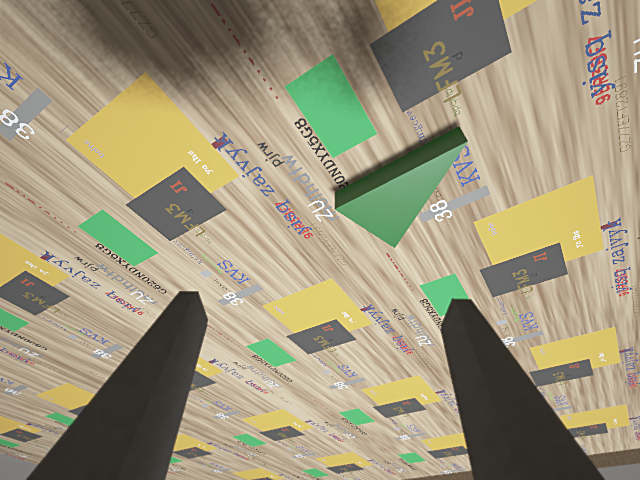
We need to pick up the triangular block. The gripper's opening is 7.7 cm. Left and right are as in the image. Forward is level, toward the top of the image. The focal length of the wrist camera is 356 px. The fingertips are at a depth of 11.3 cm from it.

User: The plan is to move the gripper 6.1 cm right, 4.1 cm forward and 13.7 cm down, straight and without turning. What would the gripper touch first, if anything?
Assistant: The table

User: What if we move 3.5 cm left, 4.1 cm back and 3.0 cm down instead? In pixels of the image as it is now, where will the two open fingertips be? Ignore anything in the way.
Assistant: (165, 305) and (332, 310)

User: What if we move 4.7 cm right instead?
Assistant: (351, 308) and (598, 315)

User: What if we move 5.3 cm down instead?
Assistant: (236, 206) and (417, 210)

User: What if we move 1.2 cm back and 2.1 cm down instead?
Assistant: (224, 280) and (425, 286)

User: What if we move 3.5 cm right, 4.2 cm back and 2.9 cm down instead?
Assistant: (316, 311) and (486, 316)

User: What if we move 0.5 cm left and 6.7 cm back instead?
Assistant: (224, 397) and (397, 402)

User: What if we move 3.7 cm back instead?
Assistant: (224, 363) and (423, 369)

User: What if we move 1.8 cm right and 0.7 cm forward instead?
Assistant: (255, 292) and (511, 299)
